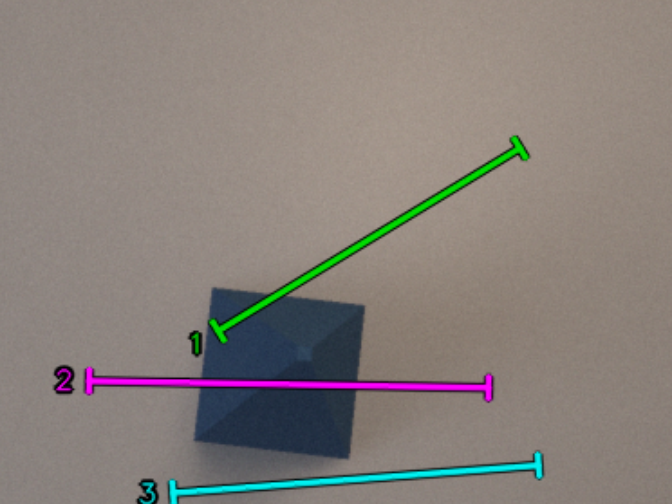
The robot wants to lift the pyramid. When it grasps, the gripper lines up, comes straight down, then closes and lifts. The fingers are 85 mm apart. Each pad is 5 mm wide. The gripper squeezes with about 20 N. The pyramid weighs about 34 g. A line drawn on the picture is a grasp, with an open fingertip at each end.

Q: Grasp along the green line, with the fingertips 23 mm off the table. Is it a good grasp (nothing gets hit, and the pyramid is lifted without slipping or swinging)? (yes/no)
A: no
